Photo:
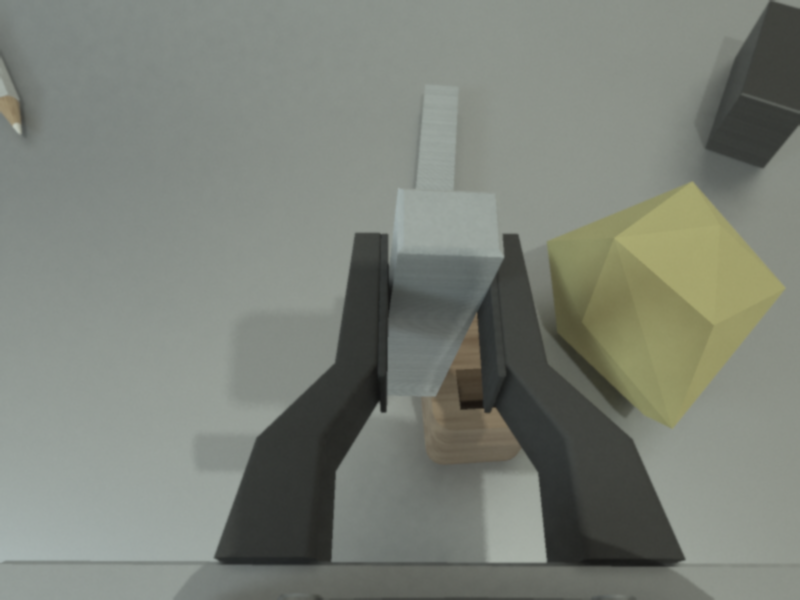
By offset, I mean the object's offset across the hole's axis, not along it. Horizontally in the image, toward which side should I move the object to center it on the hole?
The right.

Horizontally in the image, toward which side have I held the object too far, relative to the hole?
The left.

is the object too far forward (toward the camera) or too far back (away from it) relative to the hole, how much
too far forward, 6.4 mm

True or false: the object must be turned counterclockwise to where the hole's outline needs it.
True

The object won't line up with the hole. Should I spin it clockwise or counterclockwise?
Spin it 4° counterclockwise.

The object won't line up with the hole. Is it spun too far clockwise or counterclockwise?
It's spun 4° too far clockwise.

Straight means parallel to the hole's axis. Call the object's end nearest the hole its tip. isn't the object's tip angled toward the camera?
no

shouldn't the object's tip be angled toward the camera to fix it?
yes

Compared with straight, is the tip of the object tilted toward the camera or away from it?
The tip is tilted 4° away from the camera.

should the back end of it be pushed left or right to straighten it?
left

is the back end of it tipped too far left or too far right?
right
